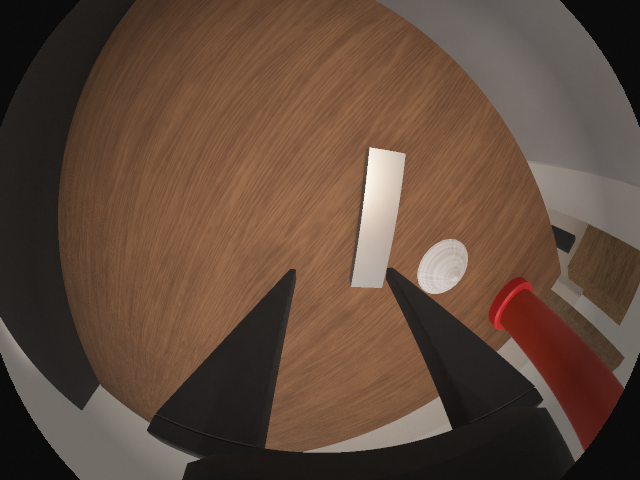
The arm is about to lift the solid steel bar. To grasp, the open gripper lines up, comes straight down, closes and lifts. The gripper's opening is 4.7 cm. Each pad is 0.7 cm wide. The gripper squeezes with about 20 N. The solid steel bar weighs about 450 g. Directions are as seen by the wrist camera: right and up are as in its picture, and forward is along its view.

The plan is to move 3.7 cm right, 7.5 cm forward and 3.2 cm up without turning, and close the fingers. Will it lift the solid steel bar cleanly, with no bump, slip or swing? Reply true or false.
true
